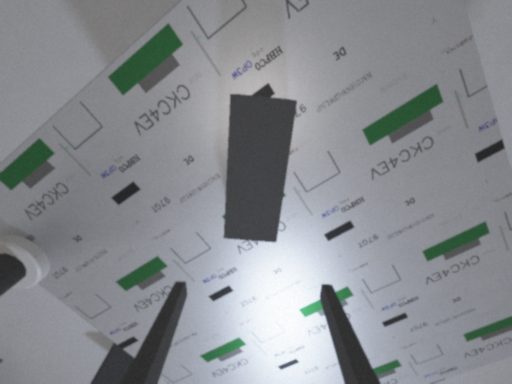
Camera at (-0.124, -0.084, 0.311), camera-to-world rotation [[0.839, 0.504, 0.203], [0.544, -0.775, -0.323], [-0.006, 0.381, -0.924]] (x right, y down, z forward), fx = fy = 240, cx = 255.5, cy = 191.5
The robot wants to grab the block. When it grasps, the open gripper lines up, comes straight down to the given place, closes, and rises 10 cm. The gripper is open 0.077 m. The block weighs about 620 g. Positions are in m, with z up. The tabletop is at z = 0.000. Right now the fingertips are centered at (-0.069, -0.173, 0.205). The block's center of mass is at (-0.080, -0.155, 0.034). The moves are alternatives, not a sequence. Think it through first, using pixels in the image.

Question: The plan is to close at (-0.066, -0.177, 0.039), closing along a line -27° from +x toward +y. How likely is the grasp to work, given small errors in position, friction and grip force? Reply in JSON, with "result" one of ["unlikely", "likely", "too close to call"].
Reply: Open fingertips: (239, 163) and (271, 214)
Their height above the table: 0.039 m
Way in: a finger hits the block at (277, 226).
Answer: {"result": "unlikely"}

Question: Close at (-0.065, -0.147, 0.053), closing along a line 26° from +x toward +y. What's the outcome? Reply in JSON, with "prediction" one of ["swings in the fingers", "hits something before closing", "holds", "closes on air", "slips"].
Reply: Open fingertips: (237, 170) and (304, 177)
Their height above the table: 0.053 m
Way in: a finger hits the block at (231, 178).
Answer: {"prediction": "hits something before closing"}

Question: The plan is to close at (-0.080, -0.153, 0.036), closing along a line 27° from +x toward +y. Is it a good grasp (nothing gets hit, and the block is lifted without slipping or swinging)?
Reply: Open fingertips: (224, 163) and (289, 170)
Their height above the table: 0.036 m
Way in: clear.
The fingers overlap it by 0.032 m from their tips.
Width at the pads: 0.063 m
Once gripped, the pads press on it head-on.
Weight: about 620 g
Center of mass: (256, 168), 0.003 m horizontally from the middle of where it's gripped
The pads can hold that.
Answer: Yes.

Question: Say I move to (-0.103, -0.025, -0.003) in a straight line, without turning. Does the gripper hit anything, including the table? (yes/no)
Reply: Path of the gripper's tip: (253, 288) to (301, 57)
Height above the table: 0.205 m to -0.003 m
After 0.169 m, a finger hits the block at (246, 109).
Answer: yes
